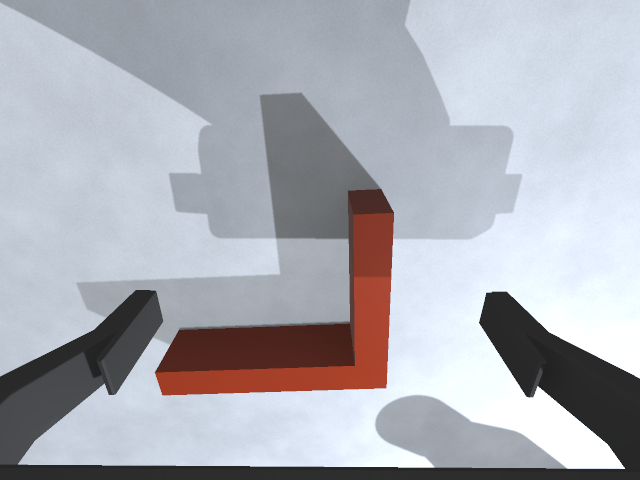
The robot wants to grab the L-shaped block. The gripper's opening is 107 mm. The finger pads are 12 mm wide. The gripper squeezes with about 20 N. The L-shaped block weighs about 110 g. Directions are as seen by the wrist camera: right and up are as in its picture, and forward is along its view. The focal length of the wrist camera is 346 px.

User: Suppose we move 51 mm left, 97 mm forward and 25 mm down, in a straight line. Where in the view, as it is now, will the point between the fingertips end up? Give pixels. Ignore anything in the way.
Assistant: (237, 316)

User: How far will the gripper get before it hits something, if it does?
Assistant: About 61 mm

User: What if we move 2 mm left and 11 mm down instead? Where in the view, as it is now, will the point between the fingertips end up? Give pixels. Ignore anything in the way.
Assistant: (315, 340)

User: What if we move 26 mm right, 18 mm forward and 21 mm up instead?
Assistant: (387, 242)
